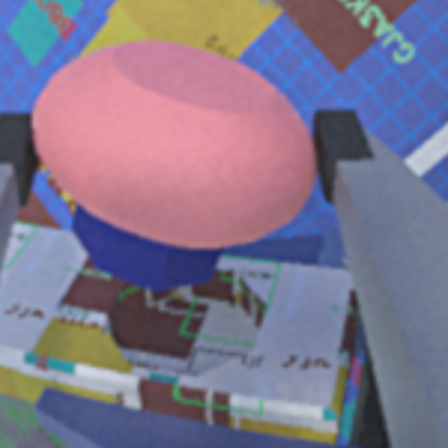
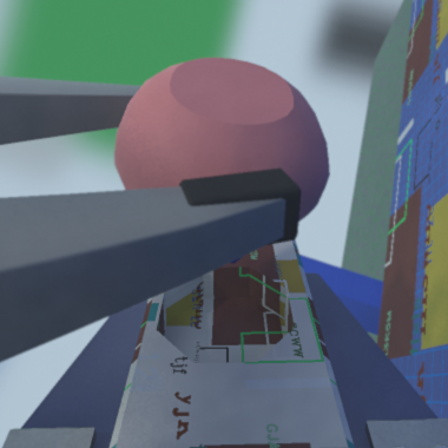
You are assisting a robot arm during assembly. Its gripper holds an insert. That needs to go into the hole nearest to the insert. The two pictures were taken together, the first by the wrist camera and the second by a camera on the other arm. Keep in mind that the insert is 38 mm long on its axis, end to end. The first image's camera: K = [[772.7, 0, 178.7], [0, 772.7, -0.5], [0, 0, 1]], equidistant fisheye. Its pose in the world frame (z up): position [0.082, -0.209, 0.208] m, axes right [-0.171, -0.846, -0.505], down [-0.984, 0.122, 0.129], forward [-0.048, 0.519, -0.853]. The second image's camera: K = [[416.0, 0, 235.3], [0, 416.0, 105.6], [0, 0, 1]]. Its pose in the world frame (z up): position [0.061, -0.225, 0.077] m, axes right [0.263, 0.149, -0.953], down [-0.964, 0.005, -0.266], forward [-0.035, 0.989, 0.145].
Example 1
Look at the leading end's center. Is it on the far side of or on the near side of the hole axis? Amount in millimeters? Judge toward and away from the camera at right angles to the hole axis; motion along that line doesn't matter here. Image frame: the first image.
Near side, 1.4 mm
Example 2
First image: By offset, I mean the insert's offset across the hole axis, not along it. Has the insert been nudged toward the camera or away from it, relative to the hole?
Toward it
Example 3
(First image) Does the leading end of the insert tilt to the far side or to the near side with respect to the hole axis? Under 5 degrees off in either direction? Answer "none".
none
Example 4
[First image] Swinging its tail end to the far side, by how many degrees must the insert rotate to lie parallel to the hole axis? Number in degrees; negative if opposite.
-2.6
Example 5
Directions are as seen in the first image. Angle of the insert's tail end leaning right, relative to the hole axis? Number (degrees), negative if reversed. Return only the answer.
+17.2
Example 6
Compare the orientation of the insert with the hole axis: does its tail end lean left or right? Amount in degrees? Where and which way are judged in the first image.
Right, 17.2 degrees
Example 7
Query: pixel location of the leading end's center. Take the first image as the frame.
[148, 243]
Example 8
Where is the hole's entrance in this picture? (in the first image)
[185, 315]
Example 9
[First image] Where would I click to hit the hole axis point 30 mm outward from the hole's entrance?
[175, 208]
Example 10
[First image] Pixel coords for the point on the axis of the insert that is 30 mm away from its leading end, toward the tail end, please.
[183, 112]
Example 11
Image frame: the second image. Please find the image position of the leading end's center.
[211, 217]
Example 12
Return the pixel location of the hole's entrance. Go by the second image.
[225, 307]
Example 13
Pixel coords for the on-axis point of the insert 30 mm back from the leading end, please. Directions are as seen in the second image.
[227, 117]
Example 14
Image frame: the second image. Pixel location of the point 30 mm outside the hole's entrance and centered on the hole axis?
[224, 201]
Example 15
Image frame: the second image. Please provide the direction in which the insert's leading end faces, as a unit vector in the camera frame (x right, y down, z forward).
[-0.15, 0.86, 0.49]
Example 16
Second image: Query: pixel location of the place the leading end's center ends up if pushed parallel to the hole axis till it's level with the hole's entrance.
[212, 294]
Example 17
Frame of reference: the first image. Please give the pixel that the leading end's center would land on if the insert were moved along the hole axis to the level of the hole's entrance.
[157, 323]
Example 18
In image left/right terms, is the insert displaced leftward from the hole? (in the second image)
Yes
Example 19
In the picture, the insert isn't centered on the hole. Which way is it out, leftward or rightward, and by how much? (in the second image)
Leftward, 3.4 mm
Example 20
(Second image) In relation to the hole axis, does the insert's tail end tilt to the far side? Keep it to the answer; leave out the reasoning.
No
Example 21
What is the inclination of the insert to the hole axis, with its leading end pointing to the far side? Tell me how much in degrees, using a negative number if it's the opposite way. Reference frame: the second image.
+15.5
